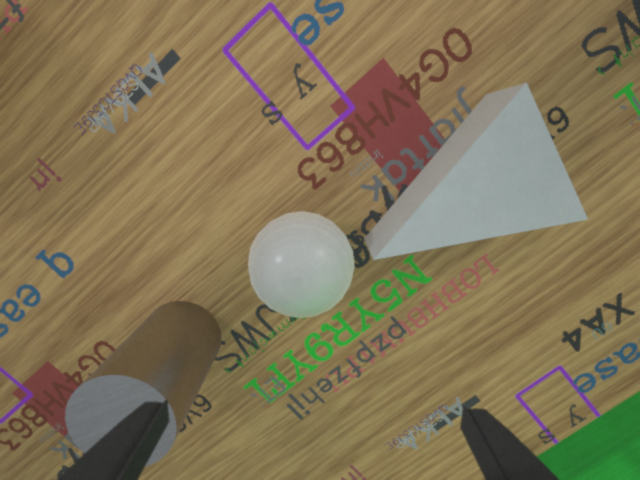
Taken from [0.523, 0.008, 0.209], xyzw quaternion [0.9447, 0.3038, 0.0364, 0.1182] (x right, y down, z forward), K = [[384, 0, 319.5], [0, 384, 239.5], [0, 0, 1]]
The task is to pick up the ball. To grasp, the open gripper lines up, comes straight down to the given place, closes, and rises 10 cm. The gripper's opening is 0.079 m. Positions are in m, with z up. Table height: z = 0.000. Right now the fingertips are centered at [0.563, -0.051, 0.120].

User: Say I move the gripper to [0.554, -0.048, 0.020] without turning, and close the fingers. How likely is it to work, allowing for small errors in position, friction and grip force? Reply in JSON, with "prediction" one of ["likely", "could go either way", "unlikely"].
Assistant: {"prediction": "likely"}

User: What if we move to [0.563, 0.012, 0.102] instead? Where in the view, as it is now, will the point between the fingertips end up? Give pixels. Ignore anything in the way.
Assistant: [444, 216]

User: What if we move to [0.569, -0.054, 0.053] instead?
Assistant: [323, 320]
